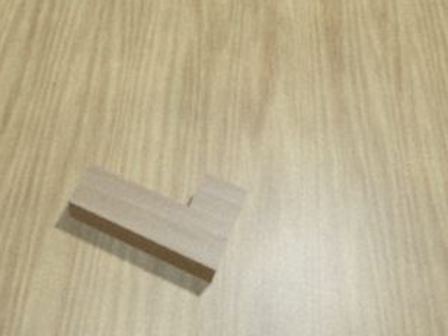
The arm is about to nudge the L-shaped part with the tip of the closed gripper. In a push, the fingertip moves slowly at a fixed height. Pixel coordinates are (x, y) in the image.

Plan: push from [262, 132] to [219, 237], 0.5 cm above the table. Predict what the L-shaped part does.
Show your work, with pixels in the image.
In the image, it goes mostly down.
The center of mass is at [164, 218]. Projected to the push's height, it's at [163, 222].
The push's line passes right of the center of mass.
Pushing down, right of the center of mass, turns it clockwise.
Answer: It slides, and turns clockwise by about 25° (seen from above).
